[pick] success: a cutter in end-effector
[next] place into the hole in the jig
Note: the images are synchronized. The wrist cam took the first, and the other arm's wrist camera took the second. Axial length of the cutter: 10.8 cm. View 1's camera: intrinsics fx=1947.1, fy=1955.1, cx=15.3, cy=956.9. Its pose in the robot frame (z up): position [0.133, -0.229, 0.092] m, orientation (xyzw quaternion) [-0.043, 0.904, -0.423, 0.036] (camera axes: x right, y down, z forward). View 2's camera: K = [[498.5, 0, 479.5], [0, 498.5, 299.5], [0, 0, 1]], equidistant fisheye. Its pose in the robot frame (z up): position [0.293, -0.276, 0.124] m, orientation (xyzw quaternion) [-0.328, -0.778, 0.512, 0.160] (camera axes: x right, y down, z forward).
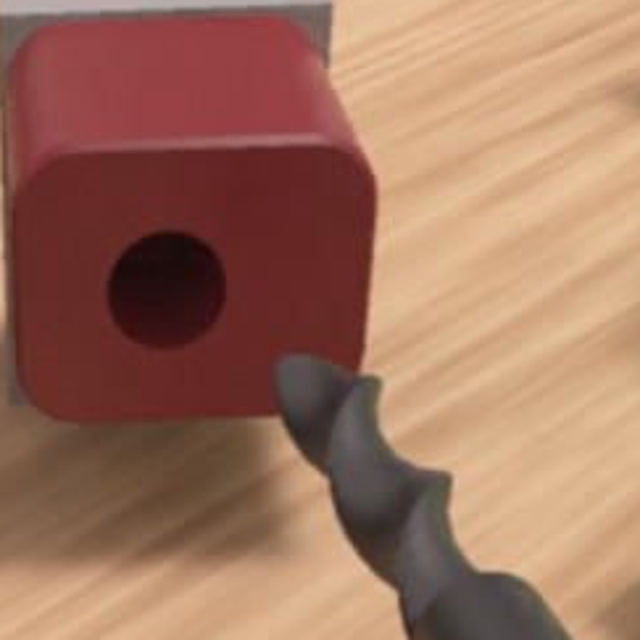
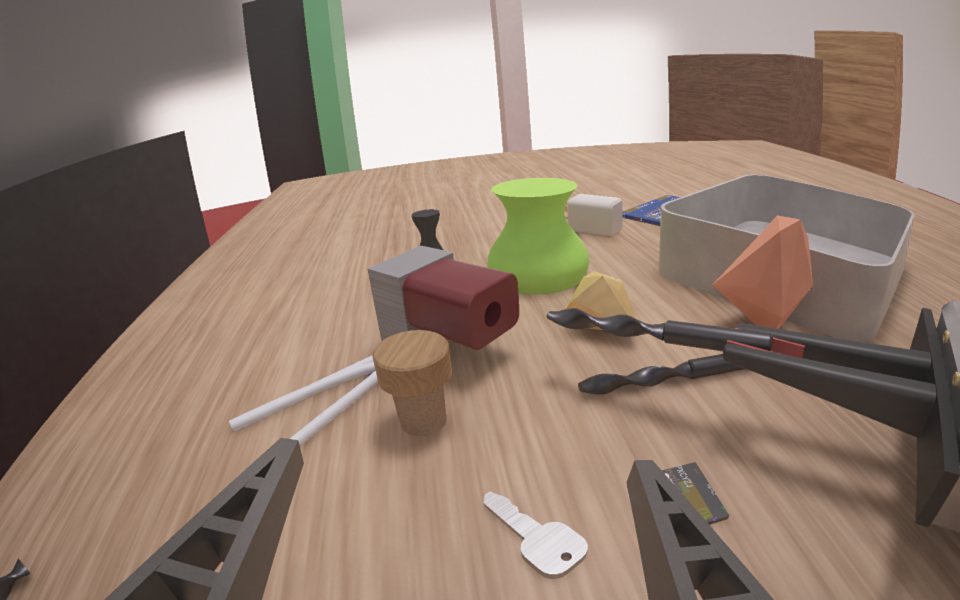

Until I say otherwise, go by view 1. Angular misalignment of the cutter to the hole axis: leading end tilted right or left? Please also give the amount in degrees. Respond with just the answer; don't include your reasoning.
left, 5°
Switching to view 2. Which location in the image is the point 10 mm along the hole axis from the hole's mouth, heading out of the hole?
(508, 318)
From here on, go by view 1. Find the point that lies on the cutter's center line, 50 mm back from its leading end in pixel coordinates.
(445, 580)
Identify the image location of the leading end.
(319, 383)
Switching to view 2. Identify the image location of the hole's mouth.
(492, 314)
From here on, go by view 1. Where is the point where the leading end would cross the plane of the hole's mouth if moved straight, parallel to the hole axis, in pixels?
(287, 284)
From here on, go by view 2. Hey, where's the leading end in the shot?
(551, 315)
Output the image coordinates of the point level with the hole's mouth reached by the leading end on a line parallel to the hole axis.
(508, 303)
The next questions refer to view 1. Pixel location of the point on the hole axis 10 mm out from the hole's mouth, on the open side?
(173, 326)
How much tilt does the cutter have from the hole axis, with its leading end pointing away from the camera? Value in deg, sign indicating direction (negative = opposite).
4
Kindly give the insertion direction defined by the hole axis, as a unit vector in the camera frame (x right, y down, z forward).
[-0.01, -0.64, 0.77]
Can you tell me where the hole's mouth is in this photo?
(166, 291)
